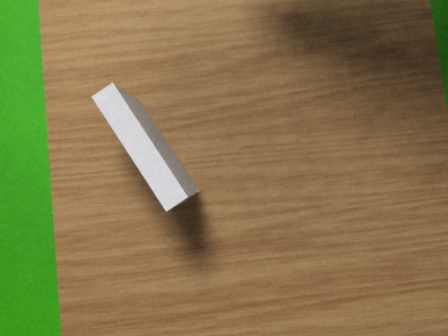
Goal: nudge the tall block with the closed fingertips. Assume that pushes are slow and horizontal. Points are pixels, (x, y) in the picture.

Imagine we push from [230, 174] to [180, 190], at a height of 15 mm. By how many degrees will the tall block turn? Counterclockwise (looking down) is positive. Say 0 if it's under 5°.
-21
